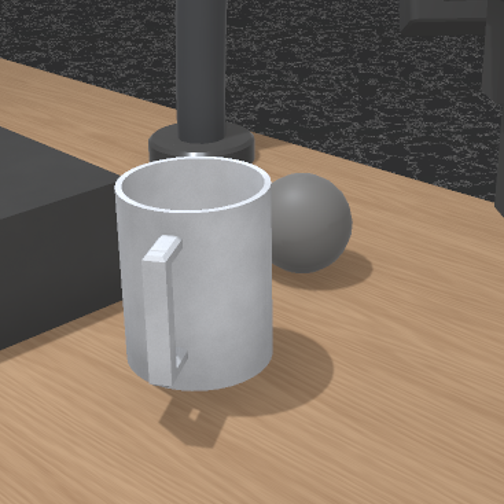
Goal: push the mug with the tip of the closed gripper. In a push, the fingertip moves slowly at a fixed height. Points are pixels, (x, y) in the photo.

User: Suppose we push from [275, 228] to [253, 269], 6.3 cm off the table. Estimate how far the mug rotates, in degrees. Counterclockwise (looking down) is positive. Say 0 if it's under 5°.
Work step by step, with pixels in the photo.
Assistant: In the photo, it goes mostly down.
The center of mass is at [194, 286]. Projected to the push's height, it's at [192, 255].
The push's line passes right of the center of mass.
Pushing down, right of the center of mass, turns it clockwise.
Answer: -39
